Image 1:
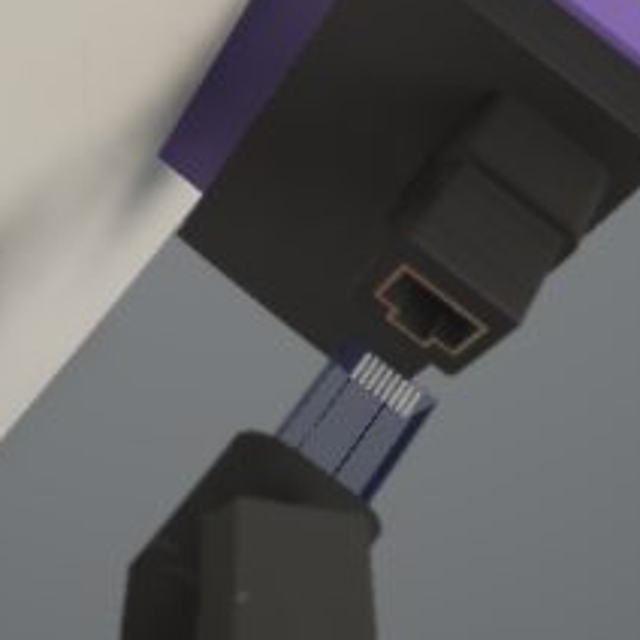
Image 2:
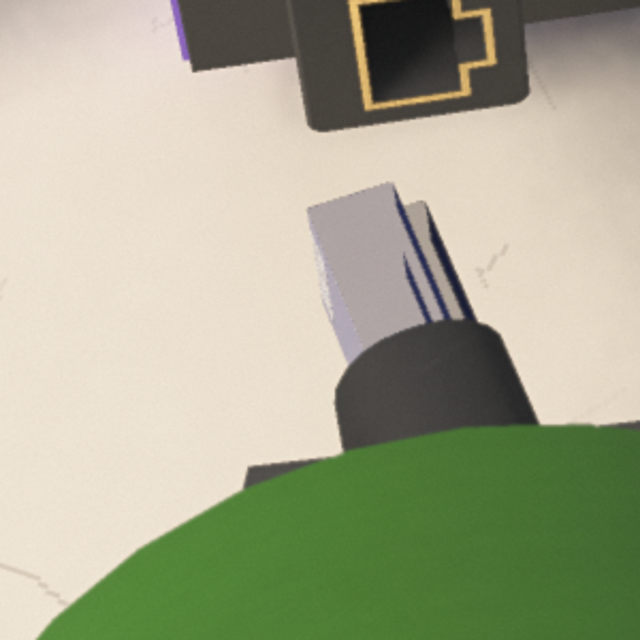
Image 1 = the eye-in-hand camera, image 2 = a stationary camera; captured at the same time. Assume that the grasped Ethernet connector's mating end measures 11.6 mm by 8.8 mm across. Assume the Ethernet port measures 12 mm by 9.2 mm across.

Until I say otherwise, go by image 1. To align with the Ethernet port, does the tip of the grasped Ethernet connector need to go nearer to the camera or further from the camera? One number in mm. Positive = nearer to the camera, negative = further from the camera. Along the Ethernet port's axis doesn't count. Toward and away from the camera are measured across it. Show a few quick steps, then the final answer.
Image 1: tip at (386, 376), Ethernet port at (429, 311)
Image 2: tip at (356, 240), Ethernet port at (410, 48)
Let g be the gap along the axis, d the offset away from image 1's camera, and s the offset to the right in image 1
s ≈ -0.2 mm
In image 1 it looks 8.6 mm out along the axis: 0.78 g + 0.63 d = 8.6
In image 2 it looks -6.2 mm across the axis (right is positive): 0.98 d - 0.18 s = -6.2
Solving: g = 16.2 mm, d = -6.4 mm
Final answer: -6.4
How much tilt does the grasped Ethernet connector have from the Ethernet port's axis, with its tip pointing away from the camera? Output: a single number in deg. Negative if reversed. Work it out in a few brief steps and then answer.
If it were straight, the grasped Ethernet connector would be seen about 55° from end-on
It's seen about 67° from end-on
Its rear end leans 67 - 55 = 12° further from the camera, so its tip points nearer to the camera
Final answer: -12
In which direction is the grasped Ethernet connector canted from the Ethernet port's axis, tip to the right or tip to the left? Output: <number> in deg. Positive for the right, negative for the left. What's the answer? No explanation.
+2
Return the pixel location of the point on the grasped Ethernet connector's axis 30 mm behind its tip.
(225, 592)
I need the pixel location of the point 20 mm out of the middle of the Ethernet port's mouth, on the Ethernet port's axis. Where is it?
(355, 426)
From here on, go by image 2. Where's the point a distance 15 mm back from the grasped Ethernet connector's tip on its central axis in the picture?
(421, 397)
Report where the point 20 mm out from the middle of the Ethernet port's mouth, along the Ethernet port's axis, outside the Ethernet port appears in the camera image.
(443, 257)
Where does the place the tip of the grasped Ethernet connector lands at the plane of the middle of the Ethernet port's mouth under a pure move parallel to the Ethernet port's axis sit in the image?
(332, 71)
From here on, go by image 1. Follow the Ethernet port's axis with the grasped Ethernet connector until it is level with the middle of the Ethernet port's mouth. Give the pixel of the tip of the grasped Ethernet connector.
(445, 282)
